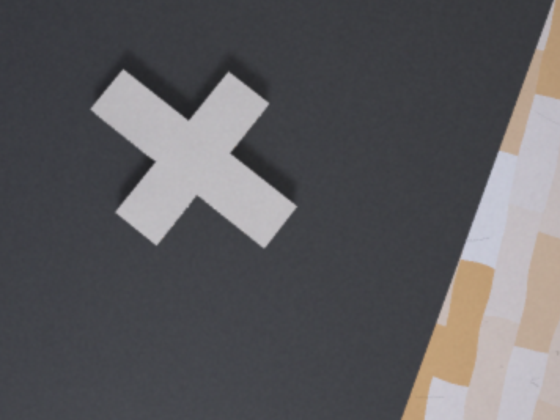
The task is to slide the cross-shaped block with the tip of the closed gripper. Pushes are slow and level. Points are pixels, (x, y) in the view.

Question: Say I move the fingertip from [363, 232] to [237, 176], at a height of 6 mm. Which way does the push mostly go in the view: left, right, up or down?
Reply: left

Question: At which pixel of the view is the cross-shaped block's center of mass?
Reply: [192, 158]

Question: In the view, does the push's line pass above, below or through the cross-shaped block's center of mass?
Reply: Through it

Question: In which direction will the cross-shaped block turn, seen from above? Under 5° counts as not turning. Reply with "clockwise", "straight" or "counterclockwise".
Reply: straight
